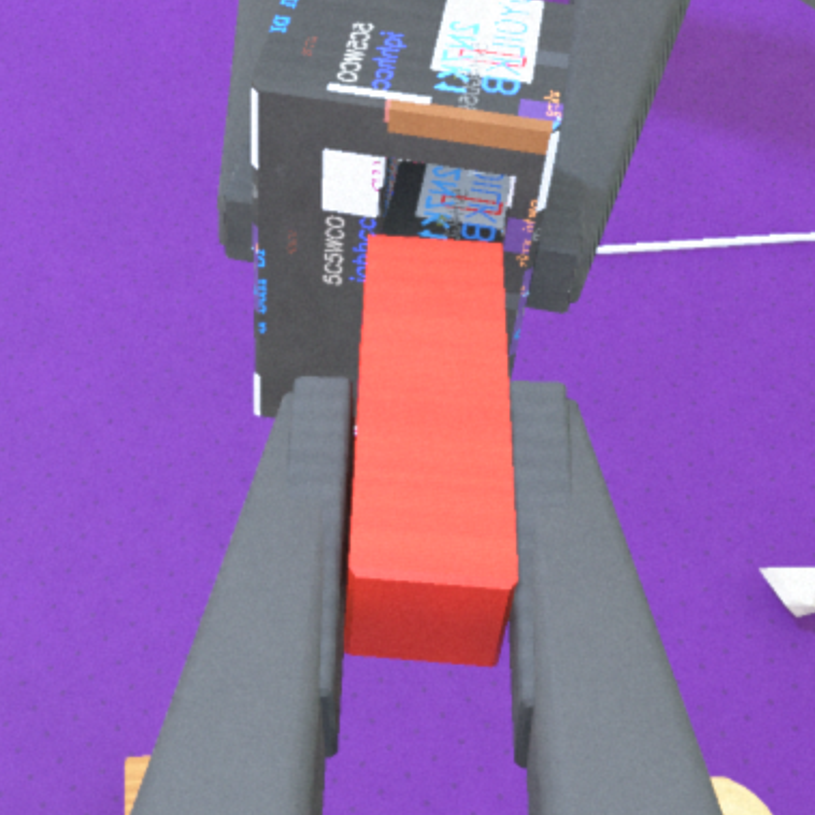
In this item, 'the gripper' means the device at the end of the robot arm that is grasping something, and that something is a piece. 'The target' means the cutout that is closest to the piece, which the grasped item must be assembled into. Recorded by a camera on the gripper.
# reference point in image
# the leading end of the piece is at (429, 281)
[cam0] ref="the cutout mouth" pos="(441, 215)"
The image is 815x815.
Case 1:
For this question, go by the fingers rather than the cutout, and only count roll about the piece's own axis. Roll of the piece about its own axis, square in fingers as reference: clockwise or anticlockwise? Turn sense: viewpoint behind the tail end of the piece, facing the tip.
Clockwise

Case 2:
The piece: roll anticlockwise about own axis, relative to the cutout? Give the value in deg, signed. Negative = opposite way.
0

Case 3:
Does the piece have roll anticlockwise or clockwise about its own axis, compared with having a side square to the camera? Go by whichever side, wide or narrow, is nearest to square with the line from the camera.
Clockwise

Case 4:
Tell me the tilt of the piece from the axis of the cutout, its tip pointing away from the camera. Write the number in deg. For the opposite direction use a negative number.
1

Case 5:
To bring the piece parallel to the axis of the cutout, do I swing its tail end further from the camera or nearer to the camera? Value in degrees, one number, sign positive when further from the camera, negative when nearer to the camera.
1
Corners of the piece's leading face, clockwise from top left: (373, 235), (494, 243), (481, 325), (367, 318)
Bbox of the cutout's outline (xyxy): [377, 159, 511, 269]
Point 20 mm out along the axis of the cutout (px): (417, 333)
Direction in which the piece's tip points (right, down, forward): [0.09, -0.69, 0.72]
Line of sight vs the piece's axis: 45°
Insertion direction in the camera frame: [0.23, -0.68, 0.70]
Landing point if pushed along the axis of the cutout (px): (442, 216)
